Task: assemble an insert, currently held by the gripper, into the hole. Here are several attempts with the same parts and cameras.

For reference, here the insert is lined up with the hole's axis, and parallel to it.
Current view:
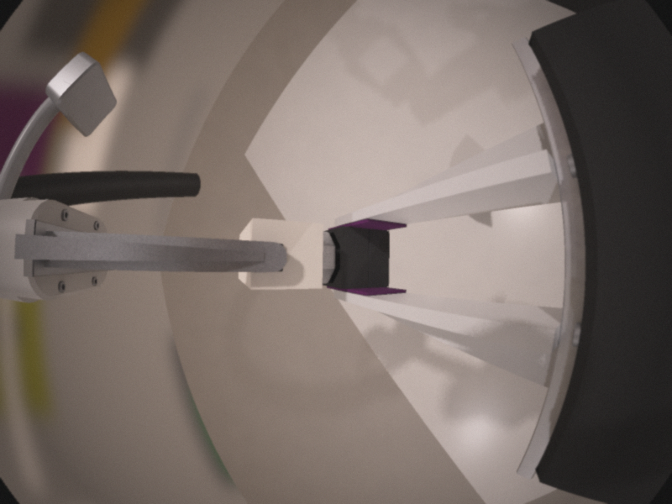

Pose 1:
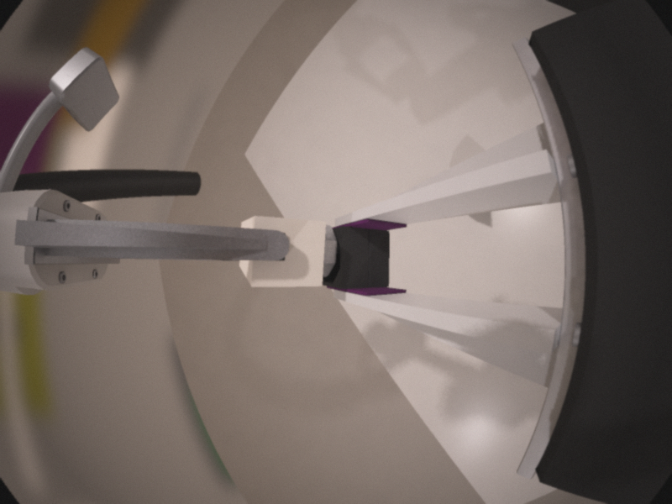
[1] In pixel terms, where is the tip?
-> (325, 250)
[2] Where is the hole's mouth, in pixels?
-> (328, 257)
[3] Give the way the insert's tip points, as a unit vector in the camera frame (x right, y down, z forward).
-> [0.90, 0.03, 0.44]

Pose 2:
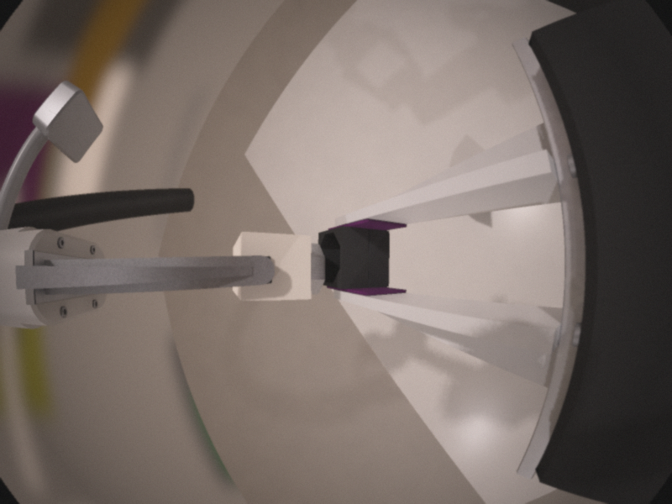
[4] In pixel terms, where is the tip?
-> (315, 269)
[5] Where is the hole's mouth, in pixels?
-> (328, 257)
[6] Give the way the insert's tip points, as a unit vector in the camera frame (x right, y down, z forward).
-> [0.90, 0.03, 0.44]

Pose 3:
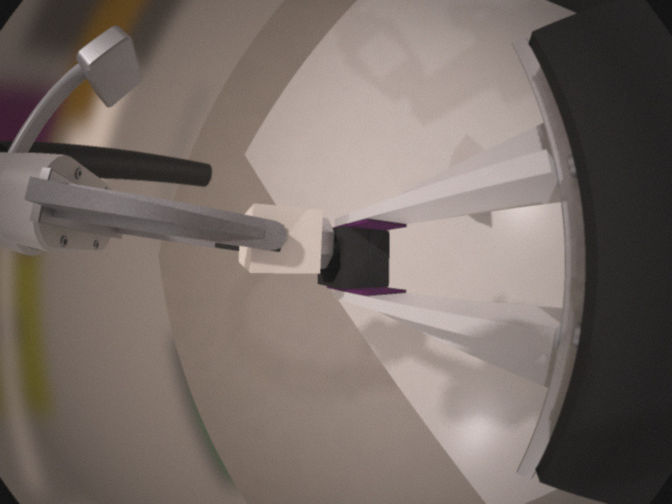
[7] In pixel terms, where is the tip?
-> (323, 243)
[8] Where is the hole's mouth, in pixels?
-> (328, 257)
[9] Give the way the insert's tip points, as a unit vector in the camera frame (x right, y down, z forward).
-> [0.90, 0.03, 0.44]

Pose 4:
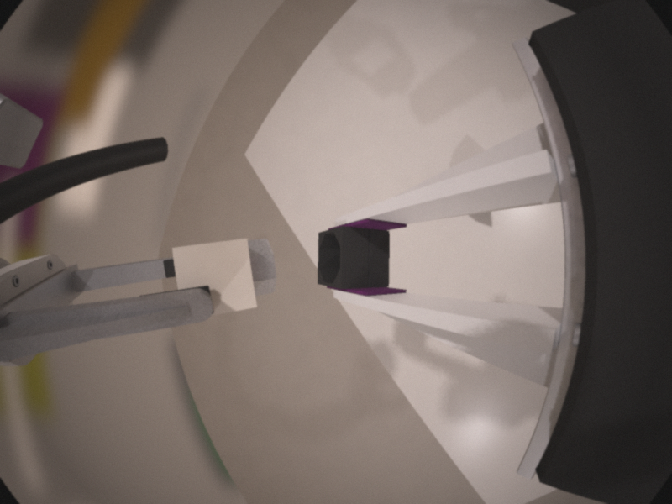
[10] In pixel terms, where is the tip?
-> (268, 265)
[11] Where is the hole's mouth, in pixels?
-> (328, 257)
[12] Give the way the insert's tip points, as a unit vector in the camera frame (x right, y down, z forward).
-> [0.87, -0.13, 0.48]

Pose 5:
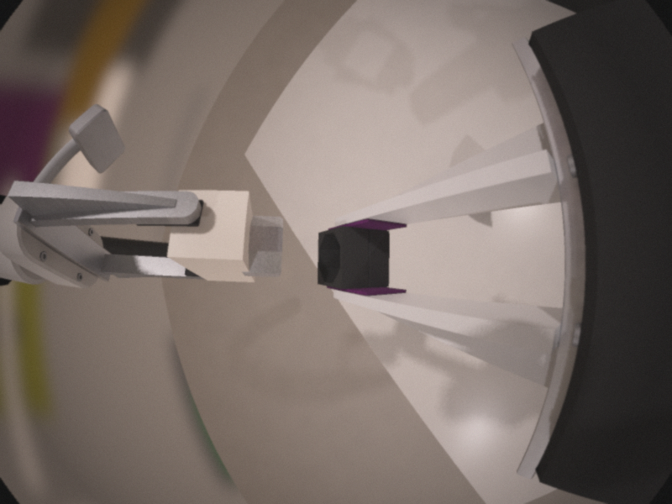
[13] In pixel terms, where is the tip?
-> (281, 247)
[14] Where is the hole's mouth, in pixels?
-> (328, 257)
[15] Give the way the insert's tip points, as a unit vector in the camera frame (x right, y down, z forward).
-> [0.97, 0.04, 0.24]

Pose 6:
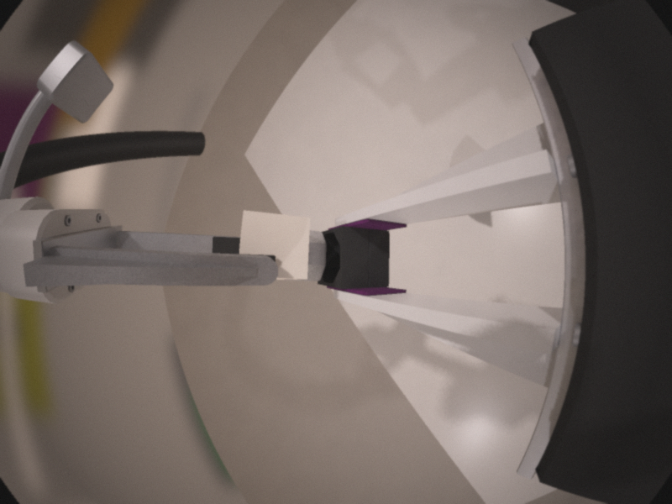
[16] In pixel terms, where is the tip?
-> (318, 257)
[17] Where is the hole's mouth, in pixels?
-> (328, 257)
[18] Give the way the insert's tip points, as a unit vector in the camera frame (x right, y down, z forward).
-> [0.93, 0.08, 0.37]
